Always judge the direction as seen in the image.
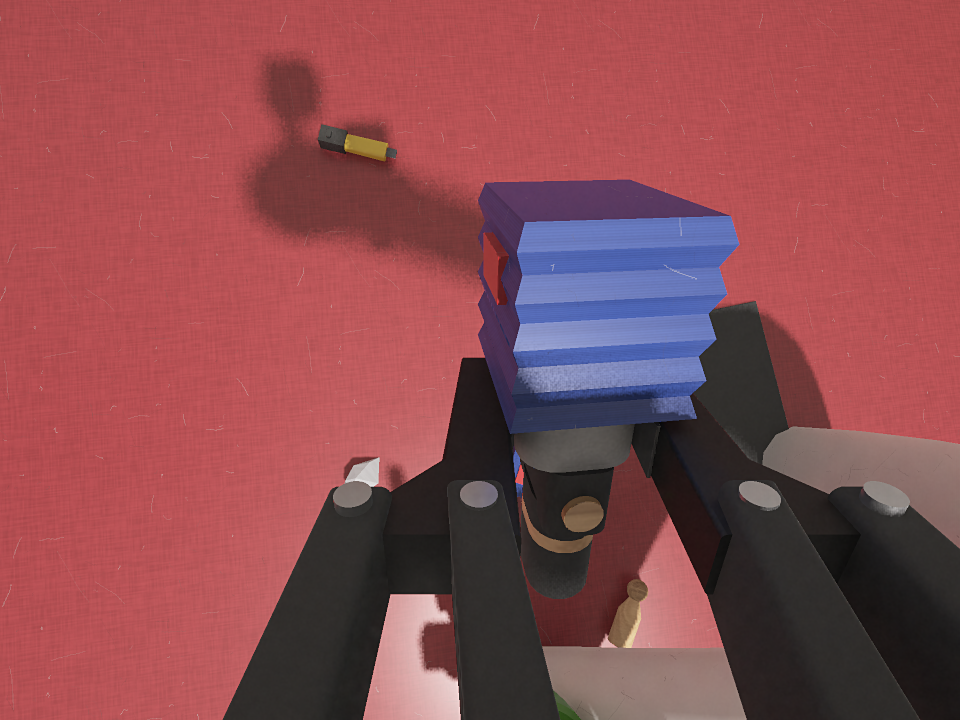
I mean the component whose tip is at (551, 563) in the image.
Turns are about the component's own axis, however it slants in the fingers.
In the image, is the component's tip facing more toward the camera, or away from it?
away
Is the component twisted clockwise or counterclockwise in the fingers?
counterclockwise
